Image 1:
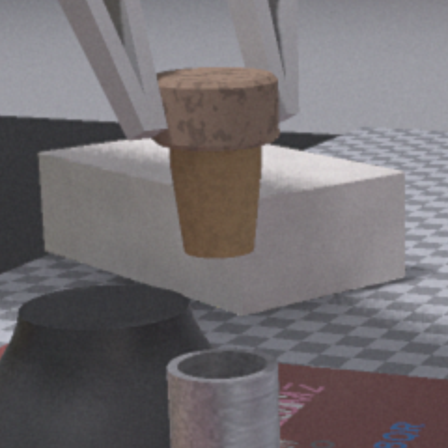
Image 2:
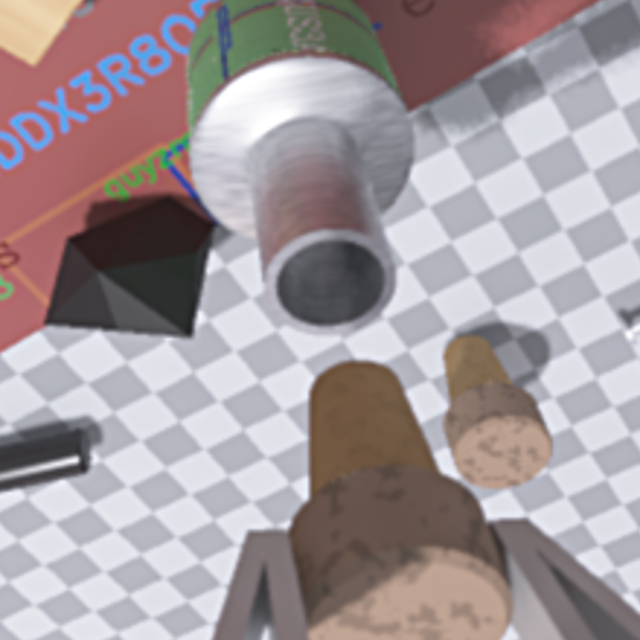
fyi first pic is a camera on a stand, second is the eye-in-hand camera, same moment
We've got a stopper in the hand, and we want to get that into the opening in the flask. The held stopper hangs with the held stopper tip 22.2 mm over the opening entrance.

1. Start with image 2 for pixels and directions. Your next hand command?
It's lined up and straight, so push it straight in.
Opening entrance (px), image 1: [222, 364]
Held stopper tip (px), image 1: [219, 250]
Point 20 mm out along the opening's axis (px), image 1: [218, 261]
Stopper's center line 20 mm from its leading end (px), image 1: [215, 142]
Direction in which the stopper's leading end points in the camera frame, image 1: [0.00, 0.96, 0.27]
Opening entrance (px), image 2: [330, 284]
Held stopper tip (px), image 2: [355, 395]
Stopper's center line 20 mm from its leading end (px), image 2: [383, 527]
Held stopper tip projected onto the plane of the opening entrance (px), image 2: [331, 284]
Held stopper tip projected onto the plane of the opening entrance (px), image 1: [223, 364]
